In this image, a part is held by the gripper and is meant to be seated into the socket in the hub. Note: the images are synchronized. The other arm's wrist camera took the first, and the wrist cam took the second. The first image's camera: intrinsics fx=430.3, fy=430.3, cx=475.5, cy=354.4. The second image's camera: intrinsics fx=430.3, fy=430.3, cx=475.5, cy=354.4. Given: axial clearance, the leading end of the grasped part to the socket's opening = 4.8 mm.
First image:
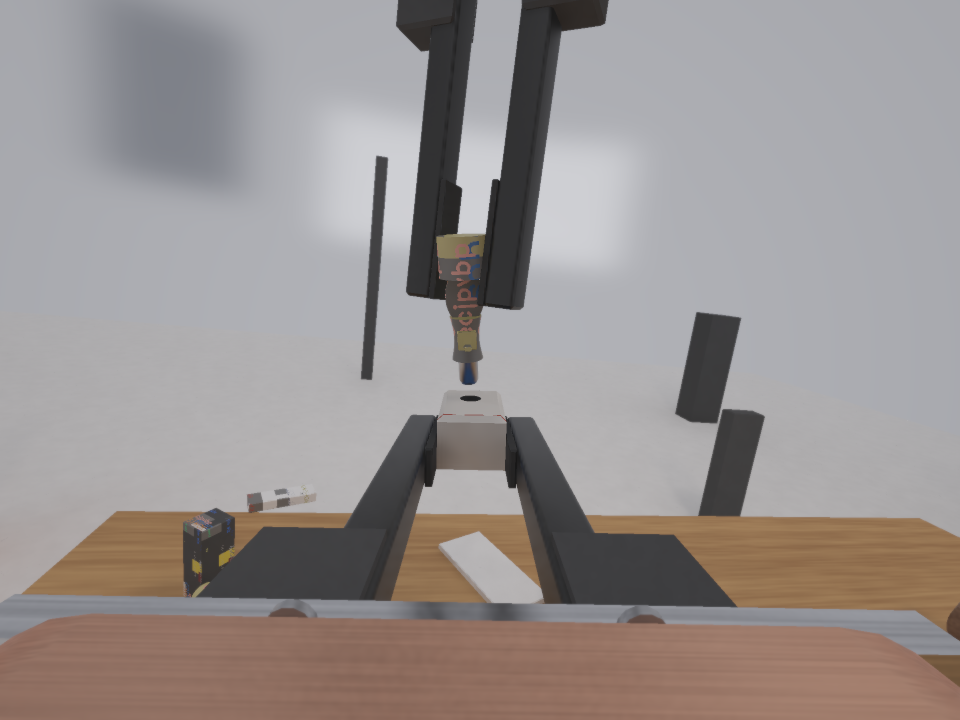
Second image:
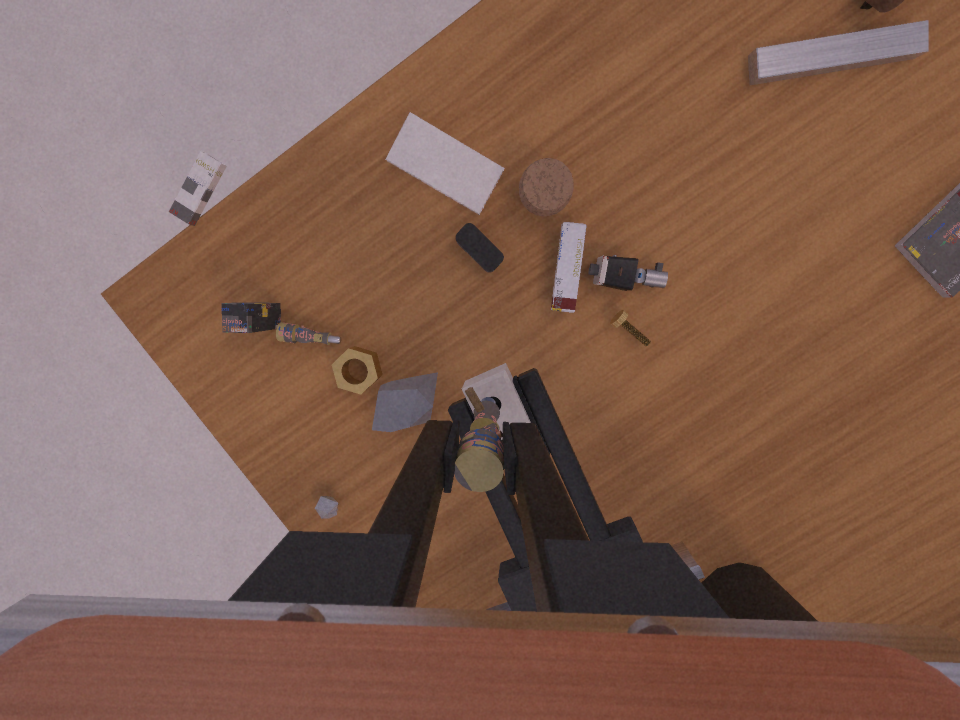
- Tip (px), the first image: (469, 382)
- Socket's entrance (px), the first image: (470, 398)
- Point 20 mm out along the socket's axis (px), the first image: (471, 337)
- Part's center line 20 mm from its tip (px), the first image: (465, 323)
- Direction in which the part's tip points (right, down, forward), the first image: [0.04, 0.94, 0.33]
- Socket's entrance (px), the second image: (492, 404)
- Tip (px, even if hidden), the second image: (488, 403)
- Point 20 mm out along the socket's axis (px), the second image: (490, 420)
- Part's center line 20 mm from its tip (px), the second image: (484, 427)
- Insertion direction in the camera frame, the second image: [0.09, -0.17, 0.98]
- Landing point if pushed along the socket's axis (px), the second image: (488, 399)
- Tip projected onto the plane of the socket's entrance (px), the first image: (468, 396)

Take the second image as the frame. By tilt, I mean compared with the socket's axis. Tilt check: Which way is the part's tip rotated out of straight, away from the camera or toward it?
The tip is rotated 9° toward the camera.

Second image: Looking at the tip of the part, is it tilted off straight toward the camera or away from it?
Toward

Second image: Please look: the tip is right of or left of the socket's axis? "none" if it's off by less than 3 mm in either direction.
none

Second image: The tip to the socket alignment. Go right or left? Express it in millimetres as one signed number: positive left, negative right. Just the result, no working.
-2.0

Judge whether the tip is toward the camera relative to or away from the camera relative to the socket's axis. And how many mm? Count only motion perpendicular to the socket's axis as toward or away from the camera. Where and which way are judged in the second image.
1.7 mm toward

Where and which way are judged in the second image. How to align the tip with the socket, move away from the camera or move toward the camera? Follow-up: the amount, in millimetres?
1.7 mm away
